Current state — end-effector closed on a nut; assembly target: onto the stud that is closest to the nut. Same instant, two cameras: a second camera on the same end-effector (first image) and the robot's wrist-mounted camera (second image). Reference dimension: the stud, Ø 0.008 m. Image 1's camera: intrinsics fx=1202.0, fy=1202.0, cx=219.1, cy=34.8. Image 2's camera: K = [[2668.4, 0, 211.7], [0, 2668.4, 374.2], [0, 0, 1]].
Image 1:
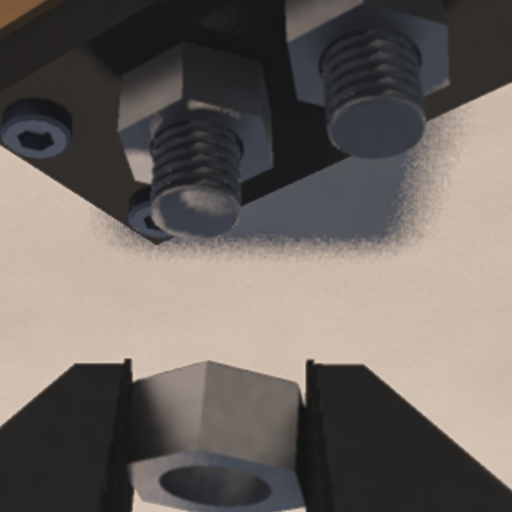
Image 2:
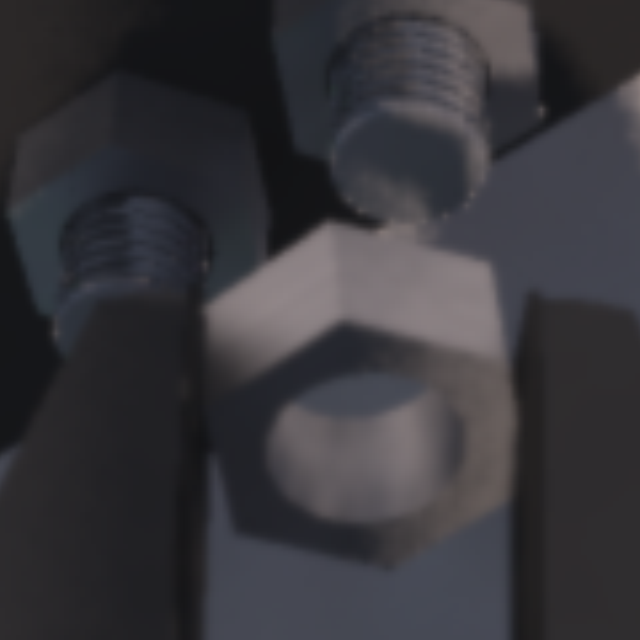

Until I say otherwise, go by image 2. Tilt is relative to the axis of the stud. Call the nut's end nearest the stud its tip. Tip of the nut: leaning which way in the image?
Left
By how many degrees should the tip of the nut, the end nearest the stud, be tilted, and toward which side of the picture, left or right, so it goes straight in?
5.1° to the right
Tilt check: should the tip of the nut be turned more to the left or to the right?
right
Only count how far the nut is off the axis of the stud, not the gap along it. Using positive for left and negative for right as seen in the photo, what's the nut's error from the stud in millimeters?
+2.3 mm
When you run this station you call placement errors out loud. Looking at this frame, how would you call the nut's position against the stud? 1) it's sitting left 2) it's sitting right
1
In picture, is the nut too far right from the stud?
No
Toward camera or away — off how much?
2.3 mm toward the camera.
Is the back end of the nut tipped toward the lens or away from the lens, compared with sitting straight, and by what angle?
Toward the lens, 2.6°
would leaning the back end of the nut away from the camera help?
yes
